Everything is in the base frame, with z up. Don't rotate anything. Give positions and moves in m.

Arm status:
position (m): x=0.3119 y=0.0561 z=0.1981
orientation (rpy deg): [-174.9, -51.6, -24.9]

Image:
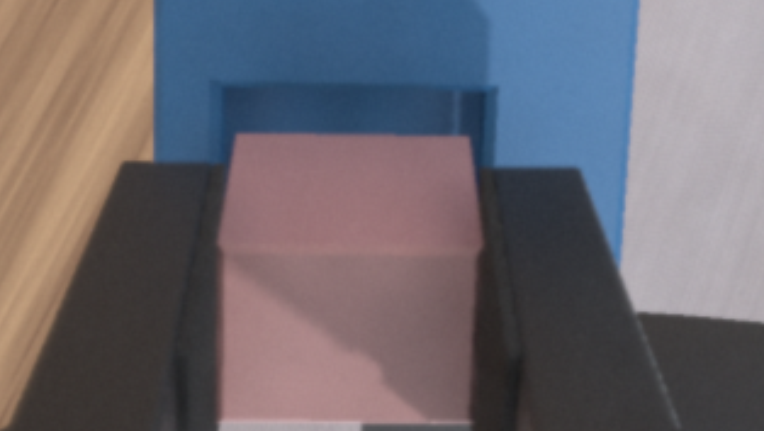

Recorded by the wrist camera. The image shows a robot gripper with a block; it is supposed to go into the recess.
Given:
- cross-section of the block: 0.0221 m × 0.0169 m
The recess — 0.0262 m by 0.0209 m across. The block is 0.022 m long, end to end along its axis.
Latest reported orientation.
[-174.9, -51.6, -24.9]

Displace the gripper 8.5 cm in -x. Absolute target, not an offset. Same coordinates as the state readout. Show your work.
Now at x=0.3119 y=0.0561 z=0.1981
Move by x=-0.0850 y=0.0000 z=0.0000
x: 0.3119 - 0.0850 = 0.2269
y: 0.0561 + 0.0000 = 0.0561
z: 0.1981 + 0.0000 = 0.1981
=> x=0.2269 y=0.0561 z=0.1981
